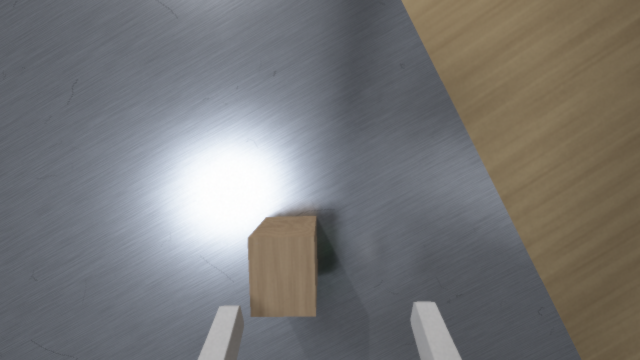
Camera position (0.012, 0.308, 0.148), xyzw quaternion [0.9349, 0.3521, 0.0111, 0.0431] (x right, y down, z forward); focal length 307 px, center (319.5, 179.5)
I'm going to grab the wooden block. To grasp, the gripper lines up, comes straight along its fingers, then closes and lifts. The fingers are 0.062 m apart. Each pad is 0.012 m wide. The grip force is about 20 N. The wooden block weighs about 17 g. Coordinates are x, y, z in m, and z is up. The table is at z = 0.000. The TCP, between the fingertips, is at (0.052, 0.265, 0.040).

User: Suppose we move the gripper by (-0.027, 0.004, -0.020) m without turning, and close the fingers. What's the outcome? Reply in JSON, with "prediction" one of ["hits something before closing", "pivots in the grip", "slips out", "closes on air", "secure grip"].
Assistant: {"prediction": "secure grip"}
